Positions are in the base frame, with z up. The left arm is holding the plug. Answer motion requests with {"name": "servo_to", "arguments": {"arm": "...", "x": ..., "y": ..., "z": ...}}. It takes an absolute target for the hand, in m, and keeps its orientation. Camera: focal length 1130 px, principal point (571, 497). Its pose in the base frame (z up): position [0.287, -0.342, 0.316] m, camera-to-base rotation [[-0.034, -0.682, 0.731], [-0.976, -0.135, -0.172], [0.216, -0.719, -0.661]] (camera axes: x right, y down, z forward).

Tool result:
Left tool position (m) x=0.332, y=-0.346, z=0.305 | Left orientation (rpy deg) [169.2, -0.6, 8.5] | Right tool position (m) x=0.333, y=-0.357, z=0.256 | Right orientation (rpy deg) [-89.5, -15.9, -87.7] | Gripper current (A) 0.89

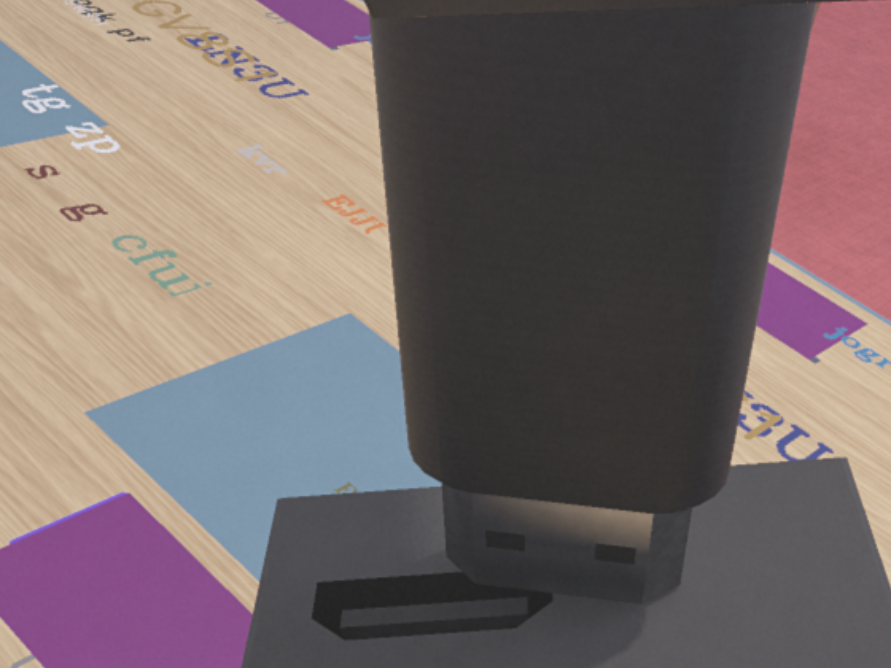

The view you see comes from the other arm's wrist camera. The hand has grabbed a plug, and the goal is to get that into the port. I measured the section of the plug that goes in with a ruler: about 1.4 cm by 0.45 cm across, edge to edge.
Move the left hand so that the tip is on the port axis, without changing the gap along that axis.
{"name": "servo_to", "arguments": {"arm": "left", "x": 0.331, "y": -0.338, "z": 0.303}}
